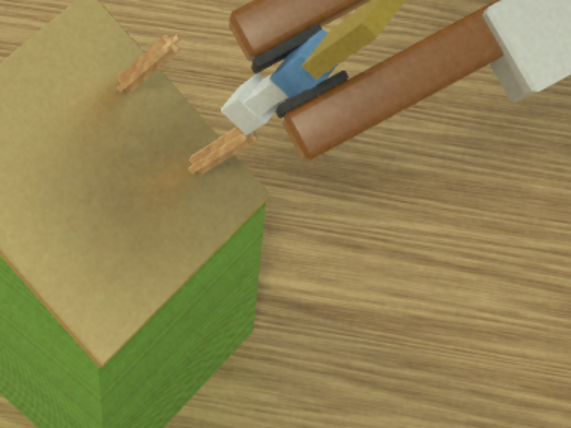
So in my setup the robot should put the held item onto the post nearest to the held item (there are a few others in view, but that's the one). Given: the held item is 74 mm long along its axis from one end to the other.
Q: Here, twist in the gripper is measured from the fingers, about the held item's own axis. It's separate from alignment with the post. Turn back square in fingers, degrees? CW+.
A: +21°
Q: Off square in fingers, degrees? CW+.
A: -21°
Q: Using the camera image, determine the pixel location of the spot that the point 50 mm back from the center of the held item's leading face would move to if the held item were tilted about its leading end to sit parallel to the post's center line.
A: (332, 51)
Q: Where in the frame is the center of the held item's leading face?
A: (243, 110)
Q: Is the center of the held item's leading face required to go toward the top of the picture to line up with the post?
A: no
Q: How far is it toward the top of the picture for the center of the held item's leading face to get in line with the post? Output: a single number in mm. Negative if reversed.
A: -4
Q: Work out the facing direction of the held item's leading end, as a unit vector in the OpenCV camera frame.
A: [-0.36, 0.35, 0.87]
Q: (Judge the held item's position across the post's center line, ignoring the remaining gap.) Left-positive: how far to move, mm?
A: -4 mm
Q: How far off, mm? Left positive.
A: 4 mm
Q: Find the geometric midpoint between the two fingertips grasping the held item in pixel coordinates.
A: (265, 89)
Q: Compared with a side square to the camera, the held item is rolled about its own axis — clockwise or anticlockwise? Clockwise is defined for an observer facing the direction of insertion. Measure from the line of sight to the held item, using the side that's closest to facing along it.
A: anticlockwise
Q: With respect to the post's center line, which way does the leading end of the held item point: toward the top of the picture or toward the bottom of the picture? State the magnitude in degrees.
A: down, 1°
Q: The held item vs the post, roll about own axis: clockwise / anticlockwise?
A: anticlockwise
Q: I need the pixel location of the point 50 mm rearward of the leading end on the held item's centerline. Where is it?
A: (333, 47)
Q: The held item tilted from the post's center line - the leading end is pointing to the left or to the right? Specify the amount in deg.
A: 0°
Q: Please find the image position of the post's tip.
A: (250, 130)
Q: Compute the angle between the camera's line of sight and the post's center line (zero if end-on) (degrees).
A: 29°
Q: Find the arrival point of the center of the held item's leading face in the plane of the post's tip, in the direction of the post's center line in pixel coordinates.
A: (237, 114)
